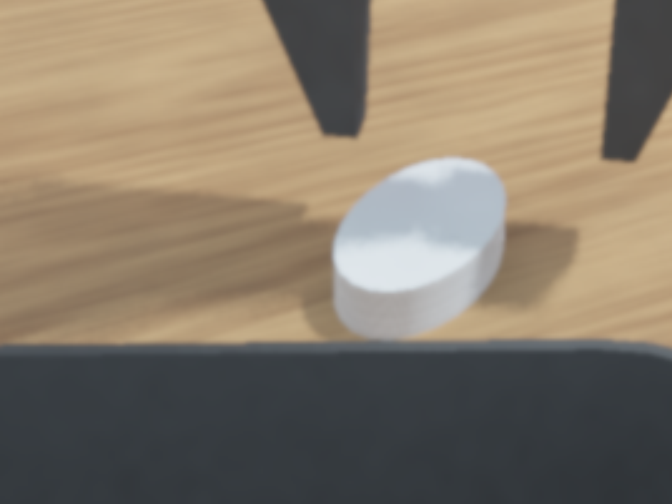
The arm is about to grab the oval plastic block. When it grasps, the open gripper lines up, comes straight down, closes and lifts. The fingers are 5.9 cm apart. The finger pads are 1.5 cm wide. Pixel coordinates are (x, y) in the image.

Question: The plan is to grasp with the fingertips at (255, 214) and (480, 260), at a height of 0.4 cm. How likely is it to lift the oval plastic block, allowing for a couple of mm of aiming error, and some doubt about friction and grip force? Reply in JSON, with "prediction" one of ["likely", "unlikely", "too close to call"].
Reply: {"prediction": "unlikely"}
